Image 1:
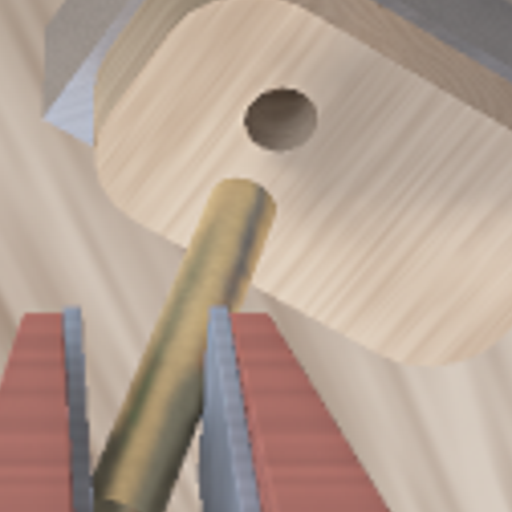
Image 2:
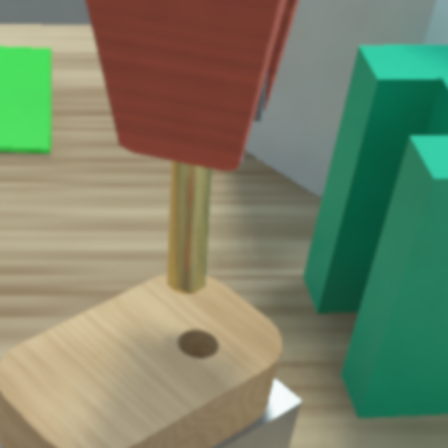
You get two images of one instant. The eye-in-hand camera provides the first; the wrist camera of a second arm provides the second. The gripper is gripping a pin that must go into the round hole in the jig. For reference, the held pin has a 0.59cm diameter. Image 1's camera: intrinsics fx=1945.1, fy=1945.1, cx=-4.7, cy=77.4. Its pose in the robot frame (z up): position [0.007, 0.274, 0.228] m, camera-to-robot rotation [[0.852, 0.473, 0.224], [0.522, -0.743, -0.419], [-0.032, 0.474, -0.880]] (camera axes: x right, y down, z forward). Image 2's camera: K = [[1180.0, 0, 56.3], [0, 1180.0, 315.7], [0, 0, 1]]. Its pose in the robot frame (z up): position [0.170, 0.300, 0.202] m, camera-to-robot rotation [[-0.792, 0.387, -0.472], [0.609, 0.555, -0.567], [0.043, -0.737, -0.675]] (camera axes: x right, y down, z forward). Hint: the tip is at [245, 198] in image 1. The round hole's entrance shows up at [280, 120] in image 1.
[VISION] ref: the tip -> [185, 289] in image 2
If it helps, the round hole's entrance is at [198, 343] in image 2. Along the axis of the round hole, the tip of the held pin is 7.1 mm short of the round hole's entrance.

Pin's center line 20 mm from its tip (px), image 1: [182, 357]
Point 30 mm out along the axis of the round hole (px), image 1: [319, 317]
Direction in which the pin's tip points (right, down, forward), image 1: [0.34, -0.58, 0.74]
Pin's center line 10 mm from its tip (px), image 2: [188, 226]
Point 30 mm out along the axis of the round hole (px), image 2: [225, 186]
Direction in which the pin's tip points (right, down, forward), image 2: [0.00, 0.93, 0.38]
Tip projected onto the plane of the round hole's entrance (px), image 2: [180, 322]
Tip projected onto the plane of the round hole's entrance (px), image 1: [238, 157]
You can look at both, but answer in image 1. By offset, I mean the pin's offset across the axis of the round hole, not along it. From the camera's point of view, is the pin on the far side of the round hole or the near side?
The far side
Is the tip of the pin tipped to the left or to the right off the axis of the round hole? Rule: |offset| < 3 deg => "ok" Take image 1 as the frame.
Right
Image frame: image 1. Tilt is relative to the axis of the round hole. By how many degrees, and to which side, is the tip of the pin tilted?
20° to the right
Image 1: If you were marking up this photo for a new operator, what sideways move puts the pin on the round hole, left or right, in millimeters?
Right, 4.2 mm
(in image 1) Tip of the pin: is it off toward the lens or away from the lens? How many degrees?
Toward the lens, 6°
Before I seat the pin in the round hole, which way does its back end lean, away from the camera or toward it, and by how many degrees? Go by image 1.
Away from the camera, by 6 degrees.
